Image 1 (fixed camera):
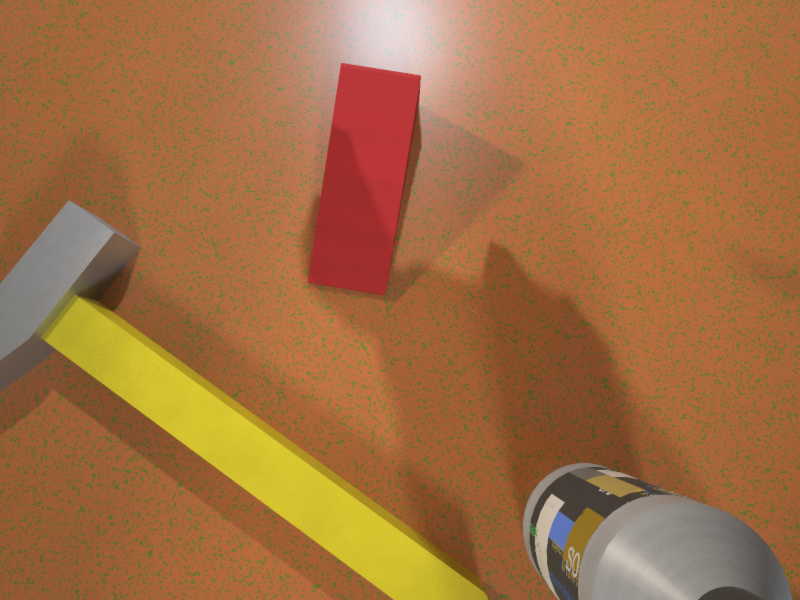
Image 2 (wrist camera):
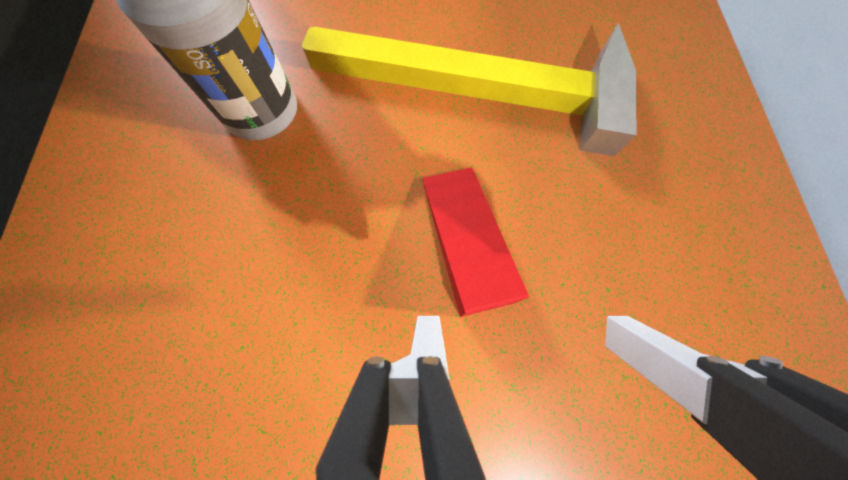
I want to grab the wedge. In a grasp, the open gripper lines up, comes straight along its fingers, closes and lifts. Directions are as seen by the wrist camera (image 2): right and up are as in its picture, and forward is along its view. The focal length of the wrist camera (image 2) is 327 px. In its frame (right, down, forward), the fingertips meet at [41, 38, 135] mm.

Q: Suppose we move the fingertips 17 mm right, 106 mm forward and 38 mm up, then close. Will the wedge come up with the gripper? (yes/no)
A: no

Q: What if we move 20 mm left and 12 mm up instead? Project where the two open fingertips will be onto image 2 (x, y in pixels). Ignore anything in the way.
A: [391, 302] and [558, 303]

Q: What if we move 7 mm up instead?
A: [439, 315] and [606, 315]

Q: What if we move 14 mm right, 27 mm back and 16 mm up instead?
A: [485, 304] and [693, 304]
